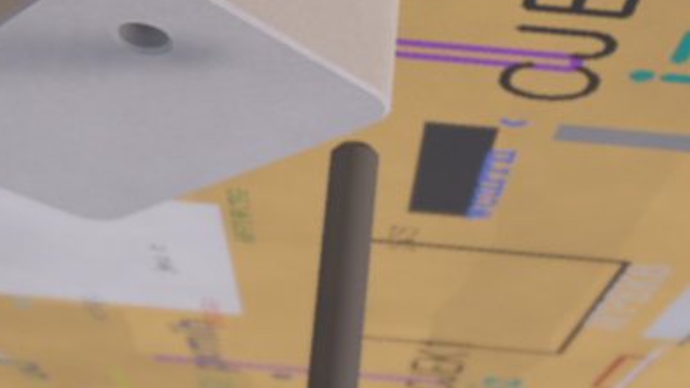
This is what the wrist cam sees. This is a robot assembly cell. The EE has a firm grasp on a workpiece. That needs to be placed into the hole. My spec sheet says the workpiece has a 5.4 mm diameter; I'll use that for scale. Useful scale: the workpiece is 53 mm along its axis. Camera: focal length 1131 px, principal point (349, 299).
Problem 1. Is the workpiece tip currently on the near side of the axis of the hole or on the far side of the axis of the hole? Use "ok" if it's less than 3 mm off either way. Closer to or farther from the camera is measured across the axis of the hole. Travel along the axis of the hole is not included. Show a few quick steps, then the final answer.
Leading end at (355, 146), hole at (142, 39)
Gap along the axis ≈ 11.3 mm
Pushed straight in, it lands at (363, 54)
Its miss has a component of 17.6 px to the near side
Scale that way ≈ 4.56 px/mm
Offset = 17.6 / 4.56 = 3.9 mm
Final answer: Near side
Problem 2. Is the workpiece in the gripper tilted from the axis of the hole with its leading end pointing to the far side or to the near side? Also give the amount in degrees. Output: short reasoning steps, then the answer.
If it were straight, the workpiece would be seen about 64° from end-on
It's seen about 69° from end-on
Its tail end leans 69 - 64 = 5° to the far side, so its leading end points to the near side
Final answer: Near side, 5°
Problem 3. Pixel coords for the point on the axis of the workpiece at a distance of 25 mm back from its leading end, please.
(333, 372)
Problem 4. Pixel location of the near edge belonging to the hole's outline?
(141, 26)
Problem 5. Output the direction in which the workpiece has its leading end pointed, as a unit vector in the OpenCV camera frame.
[0.09, -0.97, 0.23]
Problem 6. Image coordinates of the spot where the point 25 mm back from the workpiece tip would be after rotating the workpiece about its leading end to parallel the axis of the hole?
(335, 368)
